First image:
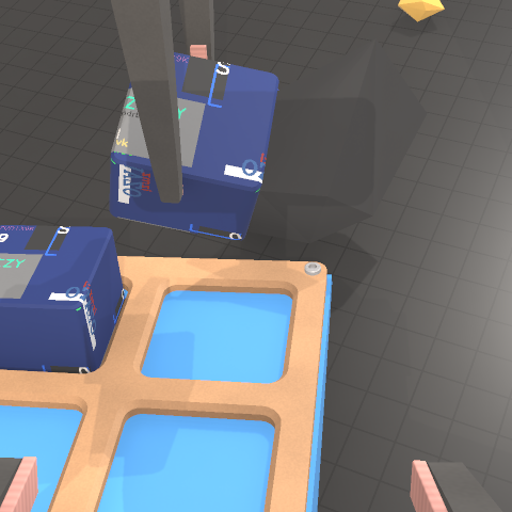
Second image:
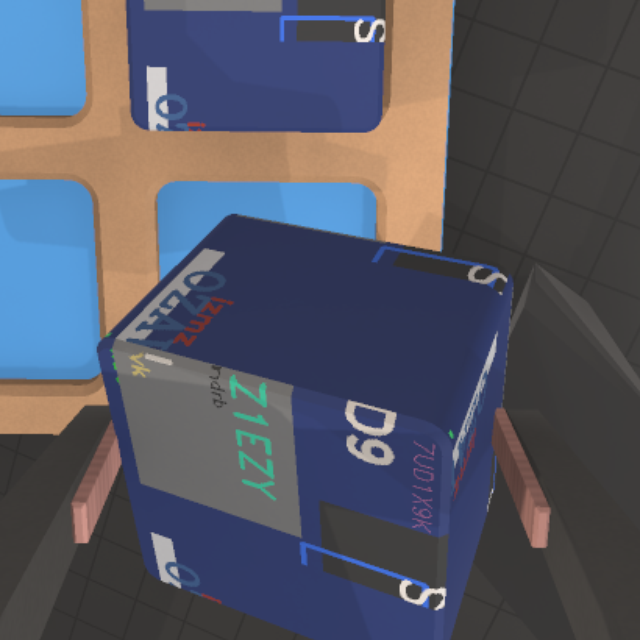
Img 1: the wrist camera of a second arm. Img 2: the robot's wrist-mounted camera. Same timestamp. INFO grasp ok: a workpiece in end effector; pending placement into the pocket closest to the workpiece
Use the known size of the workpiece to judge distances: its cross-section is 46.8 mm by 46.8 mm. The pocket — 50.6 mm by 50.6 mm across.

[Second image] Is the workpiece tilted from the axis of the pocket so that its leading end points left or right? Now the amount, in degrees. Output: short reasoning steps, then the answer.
Leading end at (361, 355)
30 mm back along its center line: (283, 492)
If it were straight, that would be at (373, 455)
The difference has a component of 88.2 px left
At about 7.65 px/mm, that's 88.2 / 7.65 = 11.5 mm
Its tail end leans asin(11.5 / 30) = 23° that way, so its leading end points right
=> Right, 23°

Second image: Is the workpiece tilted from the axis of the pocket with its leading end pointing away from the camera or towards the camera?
Towards

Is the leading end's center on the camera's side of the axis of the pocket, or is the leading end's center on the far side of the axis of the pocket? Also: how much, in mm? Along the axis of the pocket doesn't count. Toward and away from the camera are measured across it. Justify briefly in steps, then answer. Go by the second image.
The second image: leading end at (361, 355), pocket at (265, 290)
The first image: leading end at (188, 173), pocket at (218, 326)
Let g be the gap along the axis, d the offset away from the second image's camera, and s the offset to the right in the second image
s ≈ 18.6 mm
In the second image it looks 7.7 mm out along the axis: 0.35 g + 0.93 d - 0.13 s = 7.7
In the first image it looks 53.8 mm out along the axis: 0.75 g - 0.17 d + 0.64 s = 53.8
Solving: g = 53.7 mm, d = -9.3 mm
=> Camera's side, 9.3 mm

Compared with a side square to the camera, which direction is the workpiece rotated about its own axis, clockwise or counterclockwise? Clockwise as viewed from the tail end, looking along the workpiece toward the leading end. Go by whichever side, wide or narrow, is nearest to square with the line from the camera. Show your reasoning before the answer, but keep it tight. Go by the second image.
Across its leading end, its midline runs from (239, 325) to (498, 388)
Square to the camera, that would run from (244, 285) to (483, 427)
So it's rolled about 23° counterclockwise
=> Counterclockwise
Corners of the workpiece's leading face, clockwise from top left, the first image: (138, 109), (260, 135), (241, 242), (110, 215)
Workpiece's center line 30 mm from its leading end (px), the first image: (196, 123)
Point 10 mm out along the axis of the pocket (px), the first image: (216, 305)
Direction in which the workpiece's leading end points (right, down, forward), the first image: [-0.13, 0.48, 0.87]
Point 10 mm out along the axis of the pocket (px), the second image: (263, 307)
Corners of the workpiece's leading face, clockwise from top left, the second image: (227, 213), (509, 266), (489, 490), (250, 421)
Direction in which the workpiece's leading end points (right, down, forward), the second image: [0.39, -0.46, 0.79]
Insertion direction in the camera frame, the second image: [0.00, -0.24, 0.97]
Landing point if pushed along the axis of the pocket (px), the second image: (348, 254)
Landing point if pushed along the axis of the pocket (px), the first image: (202, 292)

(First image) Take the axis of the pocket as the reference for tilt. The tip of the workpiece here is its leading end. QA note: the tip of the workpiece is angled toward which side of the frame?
Left

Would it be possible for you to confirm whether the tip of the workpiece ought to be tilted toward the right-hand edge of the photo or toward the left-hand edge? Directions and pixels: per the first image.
It ought to be tilted toward the right-hand edge.

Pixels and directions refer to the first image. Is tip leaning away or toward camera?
away

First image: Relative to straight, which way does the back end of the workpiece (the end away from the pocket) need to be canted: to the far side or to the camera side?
Far side
